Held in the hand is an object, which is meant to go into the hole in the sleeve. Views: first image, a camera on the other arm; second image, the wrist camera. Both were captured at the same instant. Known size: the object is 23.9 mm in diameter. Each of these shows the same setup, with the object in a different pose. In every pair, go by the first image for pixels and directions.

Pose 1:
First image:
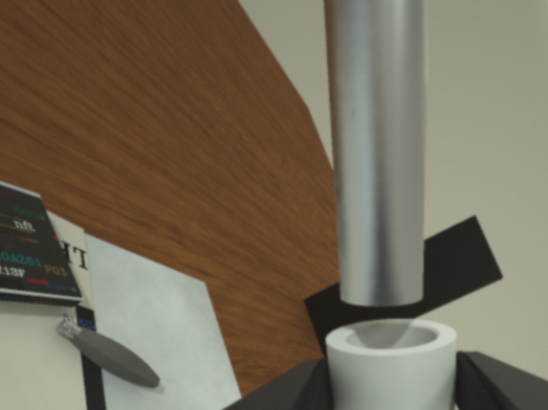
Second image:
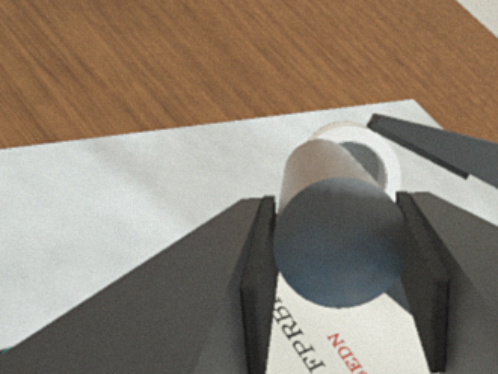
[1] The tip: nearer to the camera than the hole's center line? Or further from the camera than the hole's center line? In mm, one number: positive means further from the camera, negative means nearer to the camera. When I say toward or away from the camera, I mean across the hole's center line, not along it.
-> 10

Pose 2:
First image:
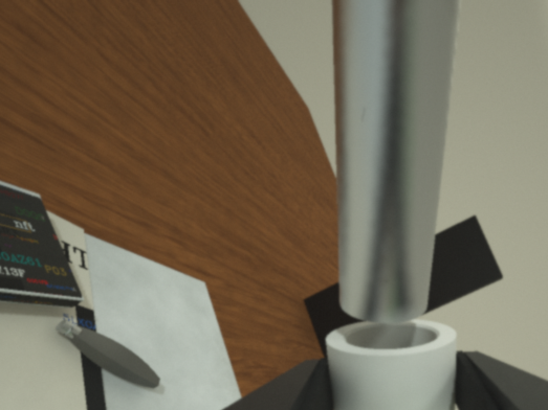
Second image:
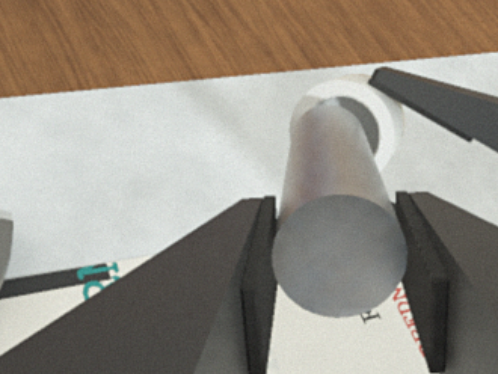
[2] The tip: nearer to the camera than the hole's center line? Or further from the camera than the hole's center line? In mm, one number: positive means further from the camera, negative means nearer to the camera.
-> 2

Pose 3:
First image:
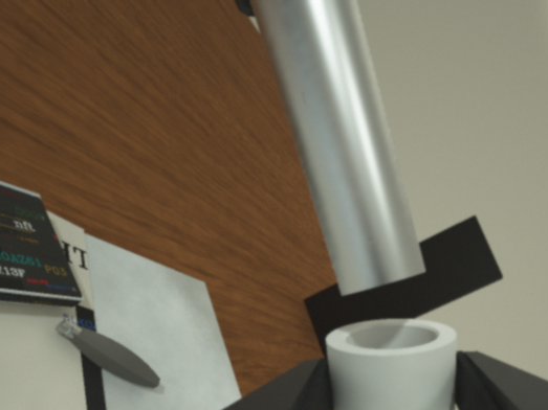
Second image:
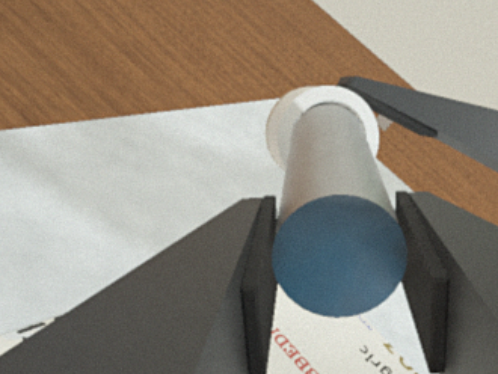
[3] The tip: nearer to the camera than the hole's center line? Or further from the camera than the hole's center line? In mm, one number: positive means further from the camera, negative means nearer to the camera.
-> 3
